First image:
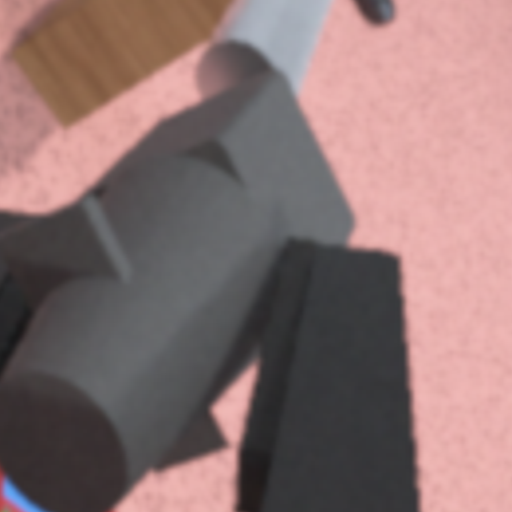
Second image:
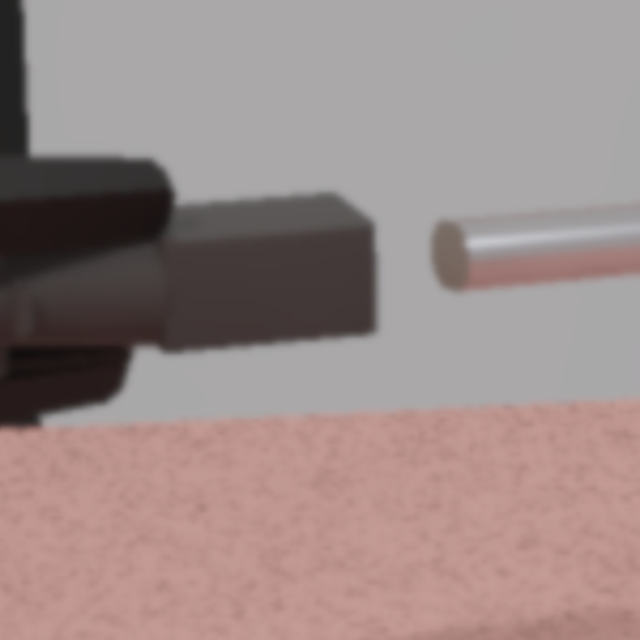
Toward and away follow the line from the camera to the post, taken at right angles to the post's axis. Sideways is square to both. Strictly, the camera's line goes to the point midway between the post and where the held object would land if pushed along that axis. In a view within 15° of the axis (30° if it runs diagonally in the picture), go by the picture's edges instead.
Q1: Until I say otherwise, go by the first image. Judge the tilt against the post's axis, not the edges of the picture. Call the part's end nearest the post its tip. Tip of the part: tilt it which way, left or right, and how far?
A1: 5° to the left

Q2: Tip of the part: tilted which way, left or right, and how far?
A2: 5° to the right

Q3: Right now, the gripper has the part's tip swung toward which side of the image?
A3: Right

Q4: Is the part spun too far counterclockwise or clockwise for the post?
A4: Clockwise

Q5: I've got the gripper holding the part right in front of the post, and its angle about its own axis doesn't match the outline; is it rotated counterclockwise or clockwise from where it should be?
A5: It's rotated 7° clockwise from where it should be.

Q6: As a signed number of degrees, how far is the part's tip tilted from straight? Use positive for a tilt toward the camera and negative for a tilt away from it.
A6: -3°

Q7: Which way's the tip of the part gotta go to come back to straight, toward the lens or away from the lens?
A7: Toward

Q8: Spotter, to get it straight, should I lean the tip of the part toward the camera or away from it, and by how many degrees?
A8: Toward the camera, 3°

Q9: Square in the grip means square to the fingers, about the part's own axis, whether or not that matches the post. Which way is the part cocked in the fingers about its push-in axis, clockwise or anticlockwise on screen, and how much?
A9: anticlockwise, 31°

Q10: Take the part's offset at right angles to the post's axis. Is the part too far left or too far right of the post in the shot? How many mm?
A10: Right, 3.8 mm

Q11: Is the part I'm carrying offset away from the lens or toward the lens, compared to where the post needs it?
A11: It's offset away from the lens.
